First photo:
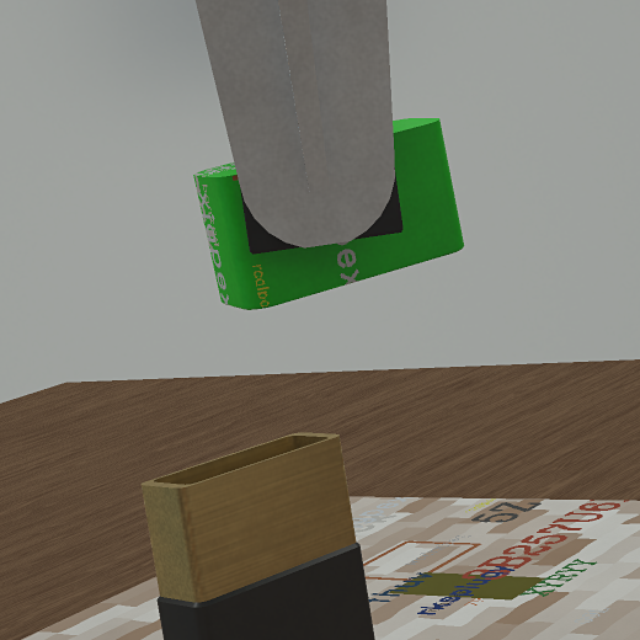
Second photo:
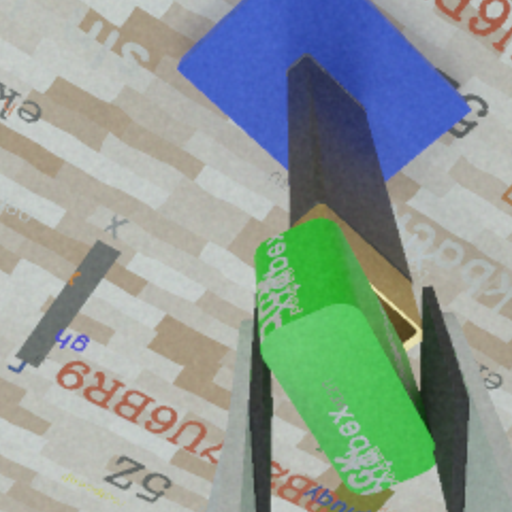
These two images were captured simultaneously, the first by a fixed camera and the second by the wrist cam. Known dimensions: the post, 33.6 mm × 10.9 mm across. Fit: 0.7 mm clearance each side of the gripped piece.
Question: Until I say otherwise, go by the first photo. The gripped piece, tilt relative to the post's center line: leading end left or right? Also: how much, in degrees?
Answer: Right, 3°

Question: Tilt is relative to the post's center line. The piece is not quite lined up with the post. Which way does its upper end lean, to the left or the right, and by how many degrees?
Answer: To the left, 3°

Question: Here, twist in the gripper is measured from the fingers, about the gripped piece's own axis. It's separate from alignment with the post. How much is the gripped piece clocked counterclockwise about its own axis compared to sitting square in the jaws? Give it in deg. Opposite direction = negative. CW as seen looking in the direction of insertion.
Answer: 23

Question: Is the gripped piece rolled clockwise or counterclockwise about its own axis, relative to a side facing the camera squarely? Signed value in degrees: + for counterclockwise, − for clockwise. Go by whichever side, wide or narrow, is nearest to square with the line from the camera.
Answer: 24

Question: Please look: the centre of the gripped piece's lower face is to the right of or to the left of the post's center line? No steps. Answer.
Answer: Right

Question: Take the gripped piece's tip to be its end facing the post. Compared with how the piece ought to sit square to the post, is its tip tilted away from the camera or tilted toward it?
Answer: Away from the camera

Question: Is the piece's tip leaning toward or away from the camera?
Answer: It's leaning away from the camera.

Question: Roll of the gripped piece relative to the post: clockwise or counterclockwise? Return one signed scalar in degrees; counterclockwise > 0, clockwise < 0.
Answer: -19

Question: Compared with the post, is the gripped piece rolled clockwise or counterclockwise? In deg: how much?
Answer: Clockwise, 19°

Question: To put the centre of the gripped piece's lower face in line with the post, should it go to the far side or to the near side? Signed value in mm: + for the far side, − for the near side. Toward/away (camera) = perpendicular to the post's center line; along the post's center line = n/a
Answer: -7

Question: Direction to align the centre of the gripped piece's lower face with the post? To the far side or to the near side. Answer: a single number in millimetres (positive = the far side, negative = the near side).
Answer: -7
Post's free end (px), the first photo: [242, 459]
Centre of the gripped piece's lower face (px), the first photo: [343, 275]
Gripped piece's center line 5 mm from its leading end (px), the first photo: [337, 244]
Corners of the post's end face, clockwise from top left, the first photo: [136, 484], [297, 432], [343, 434], [181, 488]
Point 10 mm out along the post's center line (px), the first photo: [232, 395]
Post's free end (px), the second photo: [359, 305]
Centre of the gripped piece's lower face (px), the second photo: [333, 308]
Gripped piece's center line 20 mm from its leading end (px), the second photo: [353, 401]
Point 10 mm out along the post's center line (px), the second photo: [364, 337]
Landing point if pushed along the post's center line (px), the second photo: [325, 228]
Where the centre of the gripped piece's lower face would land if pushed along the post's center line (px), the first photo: [368, 430]
